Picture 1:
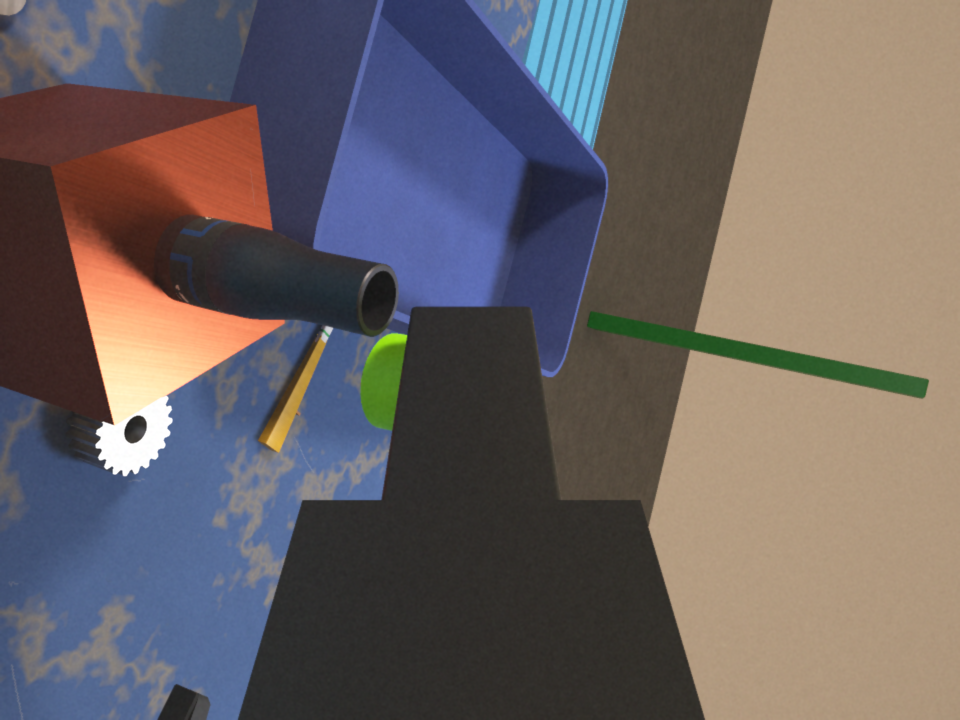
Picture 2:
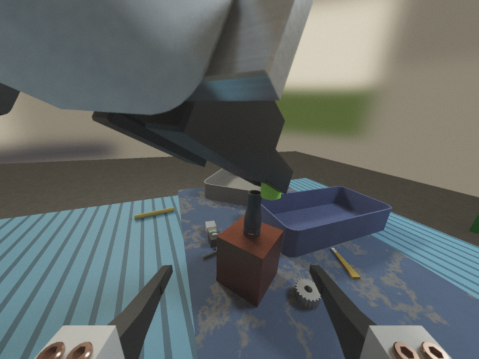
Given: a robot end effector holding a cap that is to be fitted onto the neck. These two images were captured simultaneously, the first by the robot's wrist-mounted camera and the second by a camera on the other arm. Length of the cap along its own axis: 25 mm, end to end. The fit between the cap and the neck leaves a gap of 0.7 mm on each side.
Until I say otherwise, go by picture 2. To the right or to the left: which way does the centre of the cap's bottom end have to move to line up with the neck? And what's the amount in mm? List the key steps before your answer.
Leading end at (270, 196), neck at (255, 192)
Gap along the axis ≈ 0.8 mm
Pushed straight on, it lands at (270, 197)
Its miss has a component of 15.7 px to the right
Scale that way ≈ 1.12 px/mm
Offset = 15.7 / 1.12 = 14.0 mm
Answer: Left, 14.0 mm
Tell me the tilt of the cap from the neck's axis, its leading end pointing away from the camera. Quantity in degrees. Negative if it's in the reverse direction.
-2
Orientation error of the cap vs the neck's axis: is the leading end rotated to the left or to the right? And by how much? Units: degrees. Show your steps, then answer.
Leading end at (270, 196)
10 mm back along its center line: (271, 185)
If it were straight, that would be at (271, 185)
The difference has a component of 0.8 px to the left
At about 1.18 px/mm, that's 0.8 / 1.18 = 0.7 mm
Its tail end leans asin(0.7 / 10) = 4° that way, so its leading end points to the right
Answer: Right, 4 degrees
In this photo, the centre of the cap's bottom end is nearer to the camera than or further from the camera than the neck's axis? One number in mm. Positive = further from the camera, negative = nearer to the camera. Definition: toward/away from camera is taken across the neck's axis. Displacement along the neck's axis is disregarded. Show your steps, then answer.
Picture 2: leading end at (270, 196), neck at (255, 192)
Picture 1: leading end at (387, 380), neck at (379, 300)
Let g be the gap along the axis, d the offset away from picture 2's camera, and s the offset to the right in picture 2
s ≈ 14.0 mm
In picture 2 it looks -2.1 mm out along the axis: 0.92 g + 0.39 d - 0.02 s = -2.1
In picture 1 it looks 13.8 mm across the axis (down is positive): -0.8 d + 0.61 s = 13.8
Solving: g = 0.8 mm, d = -6.6 mm
Answer: -6.6
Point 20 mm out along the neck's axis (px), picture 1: (480, 323)
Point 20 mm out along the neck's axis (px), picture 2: (257, 171)
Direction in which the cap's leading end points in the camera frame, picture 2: [0.01, 0.96, 0.28]
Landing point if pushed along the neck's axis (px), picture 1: (384, 379)
